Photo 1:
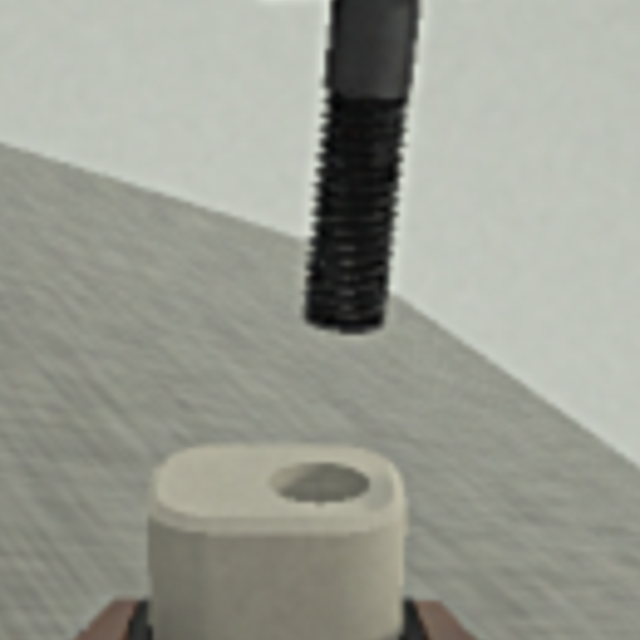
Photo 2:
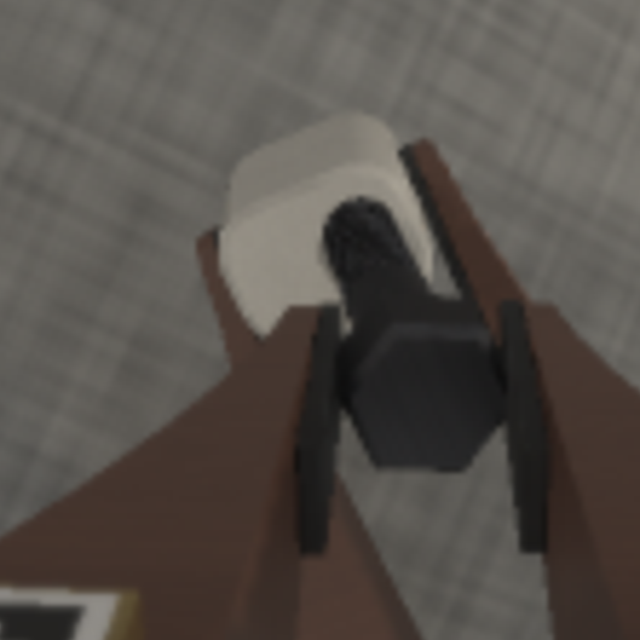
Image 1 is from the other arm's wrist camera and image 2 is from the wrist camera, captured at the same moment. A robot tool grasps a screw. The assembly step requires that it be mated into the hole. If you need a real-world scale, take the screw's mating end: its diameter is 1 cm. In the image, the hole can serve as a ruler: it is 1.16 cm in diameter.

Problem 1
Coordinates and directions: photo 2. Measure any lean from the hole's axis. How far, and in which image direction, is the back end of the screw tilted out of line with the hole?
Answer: 5.2° to the right

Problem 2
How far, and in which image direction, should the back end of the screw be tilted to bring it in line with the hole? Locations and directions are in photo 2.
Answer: 5.2° to the left

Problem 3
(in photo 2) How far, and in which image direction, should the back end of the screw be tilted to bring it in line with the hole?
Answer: 5.2° to the left

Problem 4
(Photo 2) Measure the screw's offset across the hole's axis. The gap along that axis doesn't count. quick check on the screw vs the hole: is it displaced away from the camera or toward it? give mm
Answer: toward the camera, 8.3 mm
